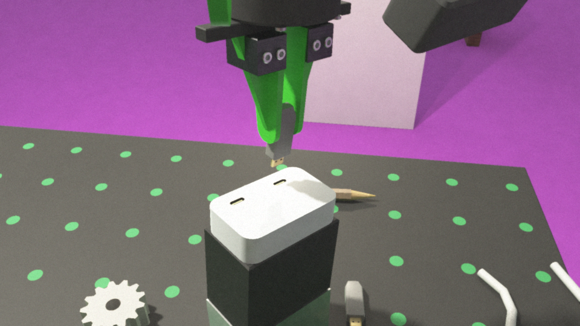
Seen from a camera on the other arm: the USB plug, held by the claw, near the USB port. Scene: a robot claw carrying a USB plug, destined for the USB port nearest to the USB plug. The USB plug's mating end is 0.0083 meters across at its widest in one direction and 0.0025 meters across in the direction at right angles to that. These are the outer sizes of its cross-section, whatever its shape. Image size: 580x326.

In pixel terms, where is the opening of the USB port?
x=279, y=182
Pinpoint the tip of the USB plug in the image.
x=276, y=164
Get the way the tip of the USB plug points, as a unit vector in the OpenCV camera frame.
[-0.13, 0.79, 0.60]
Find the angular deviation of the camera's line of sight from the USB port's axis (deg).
55
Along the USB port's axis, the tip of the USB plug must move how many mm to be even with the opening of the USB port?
11 mm
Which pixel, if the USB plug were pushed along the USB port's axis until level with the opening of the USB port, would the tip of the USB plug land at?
x=275, y=180
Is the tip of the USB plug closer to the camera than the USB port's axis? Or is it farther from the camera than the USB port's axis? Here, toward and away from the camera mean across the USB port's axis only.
farther
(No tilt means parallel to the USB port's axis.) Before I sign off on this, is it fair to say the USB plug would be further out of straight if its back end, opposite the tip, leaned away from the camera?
No
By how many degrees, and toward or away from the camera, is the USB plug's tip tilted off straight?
4 degrees, away from the camera.
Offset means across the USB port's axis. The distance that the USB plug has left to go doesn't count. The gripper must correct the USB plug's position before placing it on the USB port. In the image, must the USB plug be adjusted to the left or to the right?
To the right
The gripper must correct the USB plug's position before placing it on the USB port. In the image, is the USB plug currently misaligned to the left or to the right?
To the left
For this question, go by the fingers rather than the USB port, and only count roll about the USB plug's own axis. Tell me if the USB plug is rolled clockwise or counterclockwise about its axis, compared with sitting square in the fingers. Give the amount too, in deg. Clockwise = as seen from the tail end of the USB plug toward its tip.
Can't tell exactly from this view: probably between 23° clockwise and 6° counterclockwise. A closer look or another angle would help.
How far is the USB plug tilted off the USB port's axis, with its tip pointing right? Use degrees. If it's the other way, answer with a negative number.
-4
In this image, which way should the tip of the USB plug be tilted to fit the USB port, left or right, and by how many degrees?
Right, 4 degrees
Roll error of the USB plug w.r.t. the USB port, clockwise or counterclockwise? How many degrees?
Unclear from this view: somewhere between 11° clockwise and 17° counterclockwise. A closer look or another angle would help.
